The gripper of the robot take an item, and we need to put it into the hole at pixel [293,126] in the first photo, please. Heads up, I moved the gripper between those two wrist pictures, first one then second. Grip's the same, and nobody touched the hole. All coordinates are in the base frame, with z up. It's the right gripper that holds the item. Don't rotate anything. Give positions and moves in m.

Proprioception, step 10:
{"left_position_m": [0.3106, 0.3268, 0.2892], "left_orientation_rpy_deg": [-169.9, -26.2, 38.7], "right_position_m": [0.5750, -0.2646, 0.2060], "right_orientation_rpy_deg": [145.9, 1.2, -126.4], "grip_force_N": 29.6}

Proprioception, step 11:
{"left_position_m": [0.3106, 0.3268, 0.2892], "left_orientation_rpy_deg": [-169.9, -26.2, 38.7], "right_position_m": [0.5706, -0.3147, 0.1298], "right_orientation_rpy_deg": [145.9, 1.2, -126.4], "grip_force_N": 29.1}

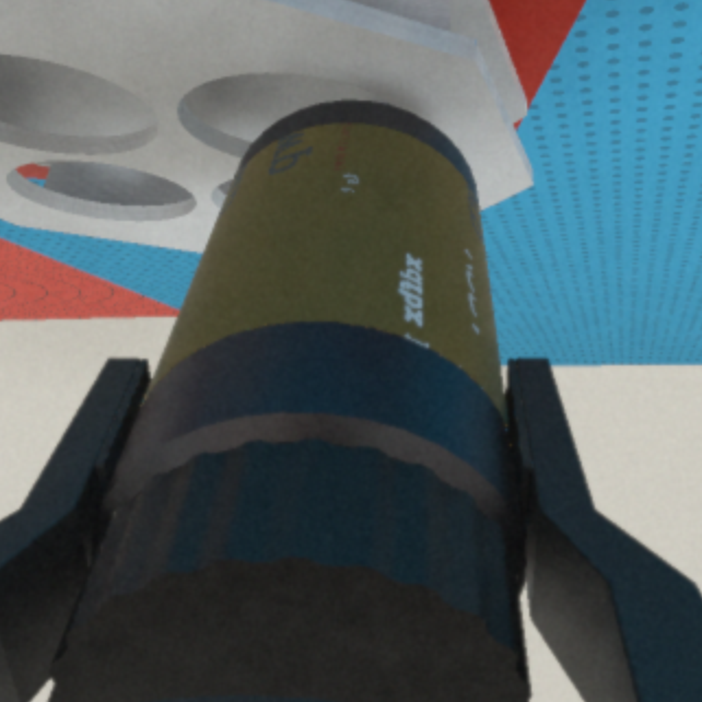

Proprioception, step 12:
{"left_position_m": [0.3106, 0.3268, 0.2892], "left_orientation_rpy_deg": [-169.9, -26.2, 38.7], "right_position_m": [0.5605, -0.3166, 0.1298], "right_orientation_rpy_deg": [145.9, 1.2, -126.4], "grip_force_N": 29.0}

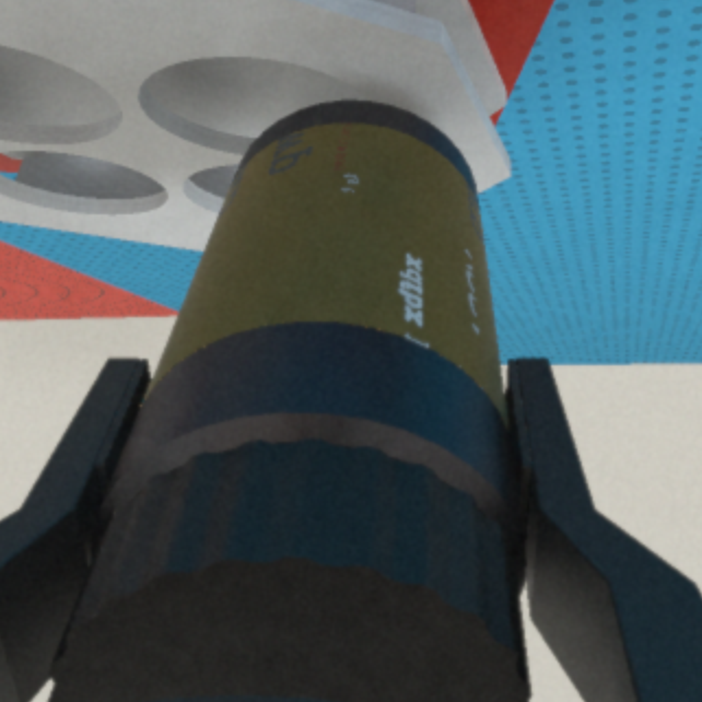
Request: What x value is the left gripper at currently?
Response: 0.3106 m
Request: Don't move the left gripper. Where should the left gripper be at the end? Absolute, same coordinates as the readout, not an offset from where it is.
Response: [0.3106, 0.3268, 0.2892]
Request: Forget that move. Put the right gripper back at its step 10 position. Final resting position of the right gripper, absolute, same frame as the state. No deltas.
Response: [0.5750, -0.2646, 0.2060]
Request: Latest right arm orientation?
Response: [145.9, 1.2, -126.4]
